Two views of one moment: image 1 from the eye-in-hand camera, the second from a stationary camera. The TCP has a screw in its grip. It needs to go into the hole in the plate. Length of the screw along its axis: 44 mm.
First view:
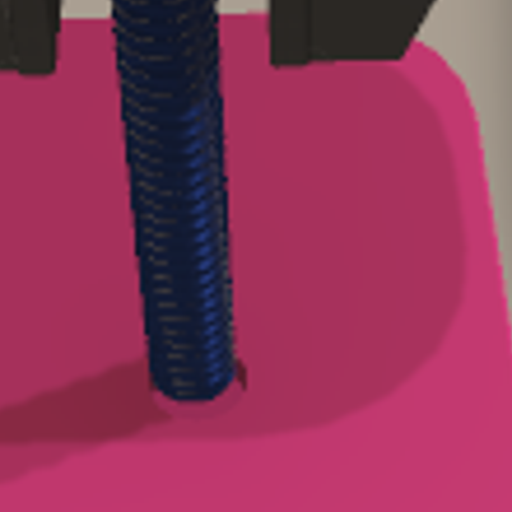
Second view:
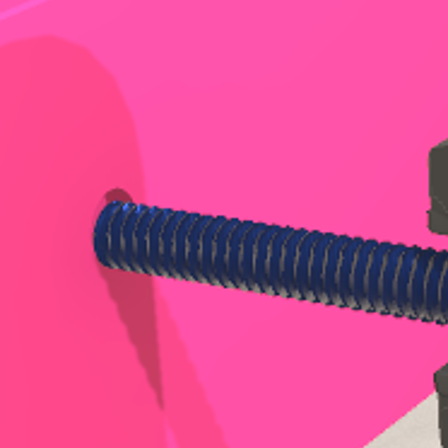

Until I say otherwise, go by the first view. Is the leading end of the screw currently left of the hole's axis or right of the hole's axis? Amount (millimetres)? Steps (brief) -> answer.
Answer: Tip at x=192, y=371, hole at x=198, y=380
Gap along the axis ≈ 0.2 mm
Pushed straight in, it lands at x=193, y=373
Its miss has a component of 4.4 px left
Scale that way ≈ 14.79 px/mm
Offset = 4.4 / 14.79 = 0.3 mm
So: Left, 0.3 mm
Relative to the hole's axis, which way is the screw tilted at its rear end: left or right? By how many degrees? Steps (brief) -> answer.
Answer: Tip at x=192, y=371
30 mm back along its center line: x=167, y=41
If it were straight, that would be at x=167, y=41
The difference has a component of 0.0 px left
At about 17.93 px/mm, that's 0.0 / 17.93 = 0.0 mm
Its rear end leans asin(0.0 / 30) = 0° that way
So: 0°
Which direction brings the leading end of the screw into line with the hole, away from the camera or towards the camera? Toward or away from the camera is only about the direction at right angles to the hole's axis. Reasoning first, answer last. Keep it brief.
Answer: The first view: tip at x=192, y=371, hole at x=198, y=380
The second view: tip at x=111, y=233, hole at x=113, y=227
Let g be the gap along the axis, d the offset away from the first view's camera, and s the offset to the right in the first view
s ≈ -0.3 mm
In the first view it looks 0.6 mm out along the axis: 0.61 g + 0.79 d = 0.6
In the second view it looks -0.1 mm out along the axis: 0.82 g - 0.5 d - 0.26 s = -0.1
Solving: g = 0.2 mm, d = 0.6 mm
So: Towards
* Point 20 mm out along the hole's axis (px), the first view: x=182, y=175
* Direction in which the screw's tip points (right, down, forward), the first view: [0.02, 0.76, 0.65]
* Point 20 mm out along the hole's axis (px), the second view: x=314, y=259
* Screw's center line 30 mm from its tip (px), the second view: x=421, y=284
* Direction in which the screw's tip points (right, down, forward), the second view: [-0.83, -0.14, 0.53]
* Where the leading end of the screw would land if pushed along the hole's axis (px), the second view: x=109, y=233
